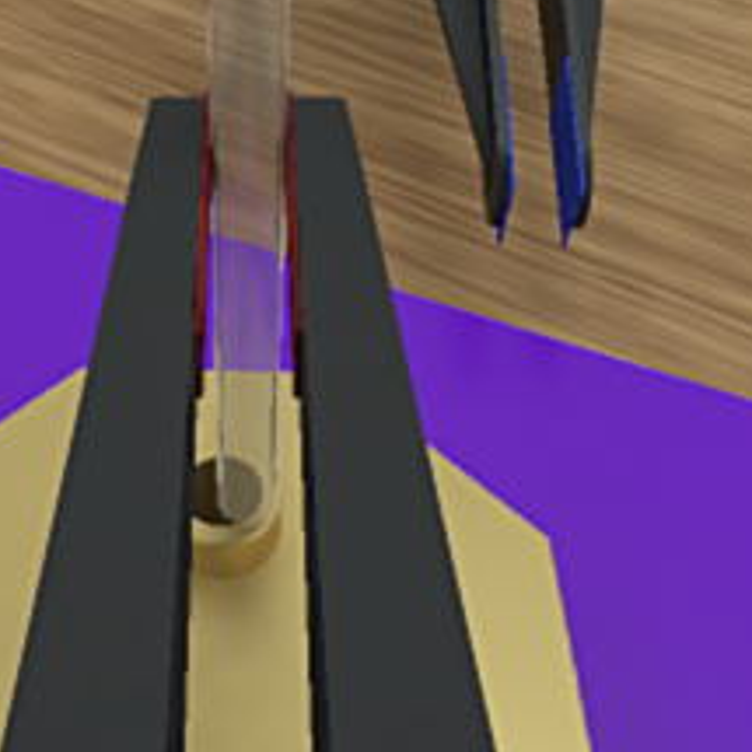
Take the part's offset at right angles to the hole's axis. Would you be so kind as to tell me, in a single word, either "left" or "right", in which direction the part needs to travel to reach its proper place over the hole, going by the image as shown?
left

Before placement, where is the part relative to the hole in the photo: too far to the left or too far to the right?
It's too far to the right.

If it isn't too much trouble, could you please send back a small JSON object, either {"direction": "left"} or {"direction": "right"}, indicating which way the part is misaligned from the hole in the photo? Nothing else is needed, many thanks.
{"direction": "right"}

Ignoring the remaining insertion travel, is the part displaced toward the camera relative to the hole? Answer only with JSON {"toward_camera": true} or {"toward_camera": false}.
{"toward_camera": true}

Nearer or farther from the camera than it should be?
nearer
